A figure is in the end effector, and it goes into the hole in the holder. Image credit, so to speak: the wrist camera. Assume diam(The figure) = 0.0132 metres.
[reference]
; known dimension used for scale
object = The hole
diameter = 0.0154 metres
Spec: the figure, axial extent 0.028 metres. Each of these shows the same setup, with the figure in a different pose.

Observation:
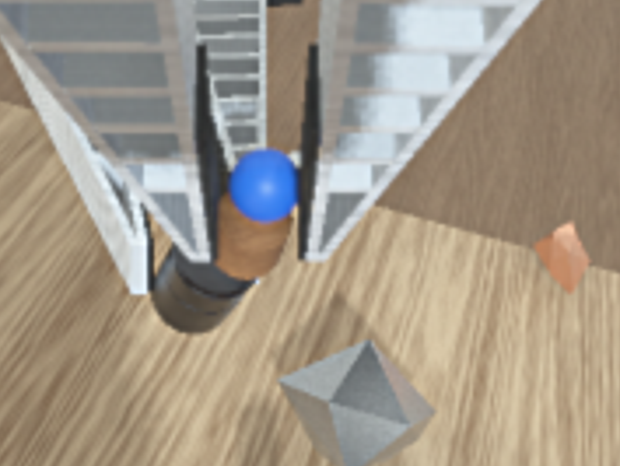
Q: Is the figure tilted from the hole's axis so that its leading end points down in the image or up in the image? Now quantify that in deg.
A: 5 degrees down

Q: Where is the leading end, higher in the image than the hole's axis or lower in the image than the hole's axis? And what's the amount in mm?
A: 2.6 mm lower

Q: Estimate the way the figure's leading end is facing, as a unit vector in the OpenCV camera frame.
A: [-0.19, 0.41, 0.89]

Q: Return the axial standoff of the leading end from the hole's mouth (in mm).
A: 11.2

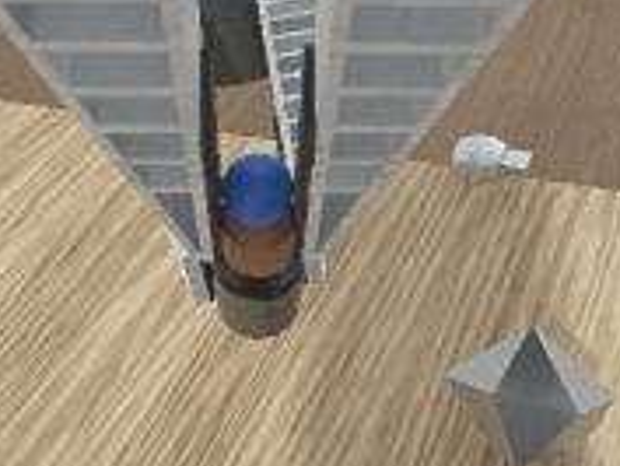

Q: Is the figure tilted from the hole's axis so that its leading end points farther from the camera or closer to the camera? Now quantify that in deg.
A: 0 degrees

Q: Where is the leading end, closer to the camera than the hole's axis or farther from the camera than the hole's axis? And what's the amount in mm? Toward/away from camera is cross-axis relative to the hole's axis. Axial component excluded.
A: 0.0 mm

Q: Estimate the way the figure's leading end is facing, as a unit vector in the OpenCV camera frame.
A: [-0.03, 0.34, 0.94]

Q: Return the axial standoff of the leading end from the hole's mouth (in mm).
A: 6.9

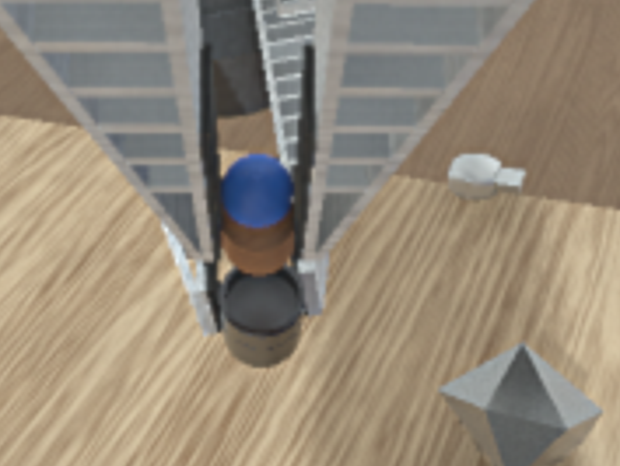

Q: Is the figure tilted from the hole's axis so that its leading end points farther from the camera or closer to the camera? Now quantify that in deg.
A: 1 degree farther

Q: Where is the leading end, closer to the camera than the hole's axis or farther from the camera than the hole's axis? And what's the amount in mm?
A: 1.6 mm farther

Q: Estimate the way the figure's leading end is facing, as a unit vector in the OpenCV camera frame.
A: [-0.03, 0.32, 0.95]

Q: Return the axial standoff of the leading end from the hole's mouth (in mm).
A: 24.3

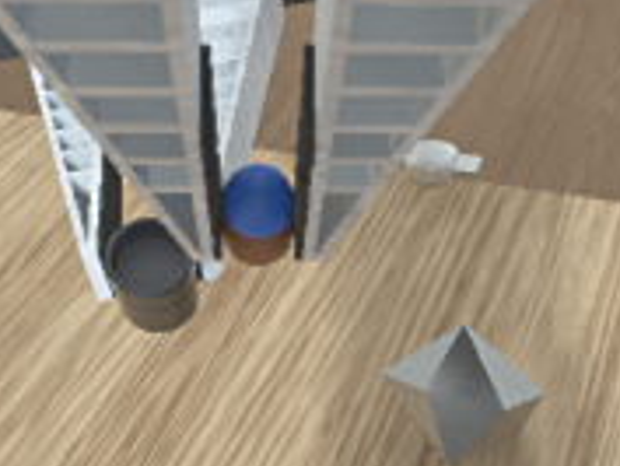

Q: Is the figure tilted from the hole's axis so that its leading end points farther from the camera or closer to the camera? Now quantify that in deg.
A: 11 degrees farther

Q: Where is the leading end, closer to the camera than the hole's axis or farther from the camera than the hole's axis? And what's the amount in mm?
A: 6.5 mm closer

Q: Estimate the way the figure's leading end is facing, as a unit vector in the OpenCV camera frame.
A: [-0.04, 0.16, 0.99]

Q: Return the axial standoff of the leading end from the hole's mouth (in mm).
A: 19.5

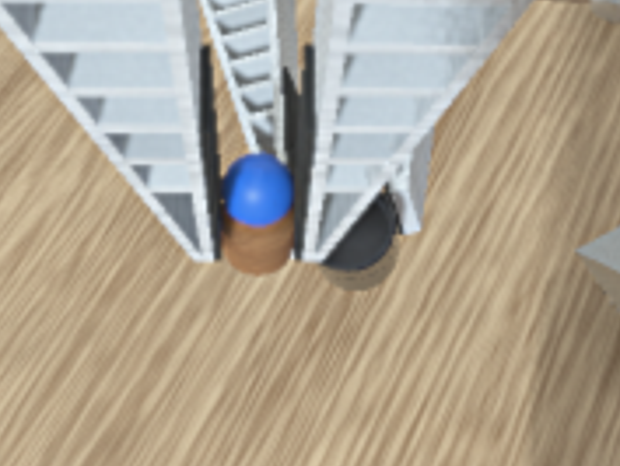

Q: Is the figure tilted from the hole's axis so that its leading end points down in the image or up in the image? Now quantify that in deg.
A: 11 degrees down

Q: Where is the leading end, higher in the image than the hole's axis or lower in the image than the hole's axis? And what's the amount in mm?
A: 3.9 mm lower

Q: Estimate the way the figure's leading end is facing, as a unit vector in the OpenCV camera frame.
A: [-0.03, 0.34, 0.94]

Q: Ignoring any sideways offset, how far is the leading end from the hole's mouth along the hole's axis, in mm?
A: Can't tell exactly from nearly end-on: about 0 to 18 mm. A look from the side would settle it.
